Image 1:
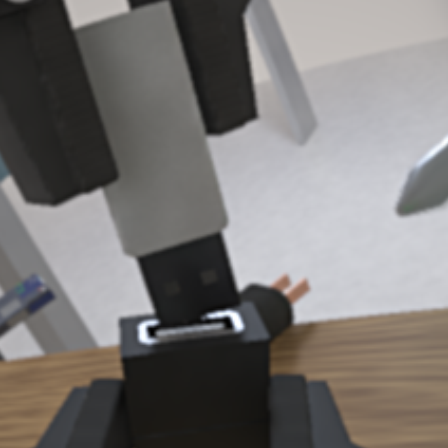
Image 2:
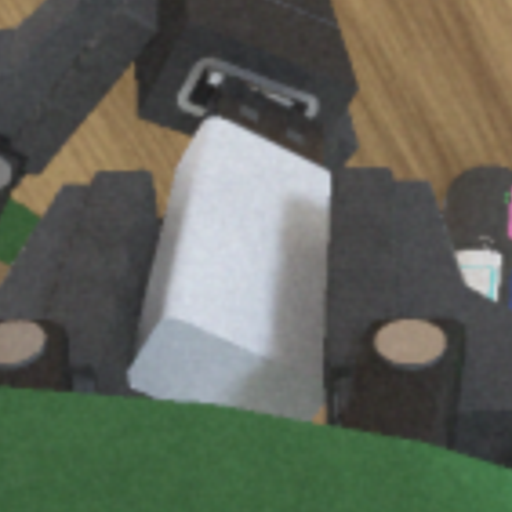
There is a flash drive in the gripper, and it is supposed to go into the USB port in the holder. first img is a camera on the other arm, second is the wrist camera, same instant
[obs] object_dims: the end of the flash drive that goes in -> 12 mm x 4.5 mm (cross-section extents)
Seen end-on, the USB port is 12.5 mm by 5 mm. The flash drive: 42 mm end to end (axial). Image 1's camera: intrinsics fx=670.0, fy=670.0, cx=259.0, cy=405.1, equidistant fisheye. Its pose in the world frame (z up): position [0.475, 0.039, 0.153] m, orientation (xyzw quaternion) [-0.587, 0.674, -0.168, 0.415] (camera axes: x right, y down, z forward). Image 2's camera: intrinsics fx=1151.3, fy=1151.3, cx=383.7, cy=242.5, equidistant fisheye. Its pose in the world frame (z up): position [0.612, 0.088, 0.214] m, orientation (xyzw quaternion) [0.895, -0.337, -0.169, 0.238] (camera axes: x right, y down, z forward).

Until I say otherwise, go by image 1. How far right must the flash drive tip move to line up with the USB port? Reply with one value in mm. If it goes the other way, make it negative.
-1.6
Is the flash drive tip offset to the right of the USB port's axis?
Yes
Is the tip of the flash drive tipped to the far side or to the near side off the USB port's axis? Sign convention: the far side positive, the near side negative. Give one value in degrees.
1
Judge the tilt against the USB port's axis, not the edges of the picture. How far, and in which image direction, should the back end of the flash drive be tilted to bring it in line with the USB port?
12° to the right
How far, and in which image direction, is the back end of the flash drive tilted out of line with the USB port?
12° to the left
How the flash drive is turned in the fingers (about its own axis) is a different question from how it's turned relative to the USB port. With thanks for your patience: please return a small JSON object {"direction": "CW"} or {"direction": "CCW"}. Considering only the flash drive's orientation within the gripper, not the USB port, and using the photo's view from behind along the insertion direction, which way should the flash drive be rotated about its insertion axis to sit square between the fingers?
{"direction": "CCW"}
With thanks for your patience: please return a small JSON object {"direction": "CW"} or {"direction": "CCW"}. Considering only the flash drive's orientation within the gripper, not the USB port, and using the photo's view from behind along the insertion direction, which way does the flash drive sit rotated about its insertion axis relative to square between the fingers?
{"direction": "CW"}
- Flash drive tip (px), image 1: [199, 312]
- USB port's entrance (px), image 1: [190, 327]
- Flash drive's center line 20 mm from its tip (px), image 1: [159, 180]
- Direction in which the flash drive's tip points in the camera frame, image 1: [0.23, 0.80, 0.56]
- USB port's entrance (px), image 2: [248, 102]
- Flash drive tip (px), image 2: [265, 114]
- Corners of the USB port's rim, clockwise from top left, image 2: [206, 64], [310, 104], [288, 139], [185, 101]
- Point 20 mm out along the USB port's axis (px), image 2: [269, 221]
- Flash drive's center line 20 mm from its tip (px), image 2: [250, 220]
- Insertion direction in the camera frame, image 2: [-0.19, -0.65, 0.74]
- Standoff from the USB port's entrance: 1.9 mm
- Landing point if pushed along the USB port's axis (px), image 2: [263, 104]
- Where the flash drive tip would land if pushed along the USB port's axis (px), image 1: [200, 324]
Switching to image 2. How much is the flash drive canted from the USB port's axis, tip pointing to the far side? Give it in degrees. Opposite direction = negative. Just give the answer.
7
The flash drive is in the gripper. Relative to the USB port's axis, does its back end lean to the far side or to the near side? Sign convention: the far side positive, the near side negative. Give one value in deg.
-7
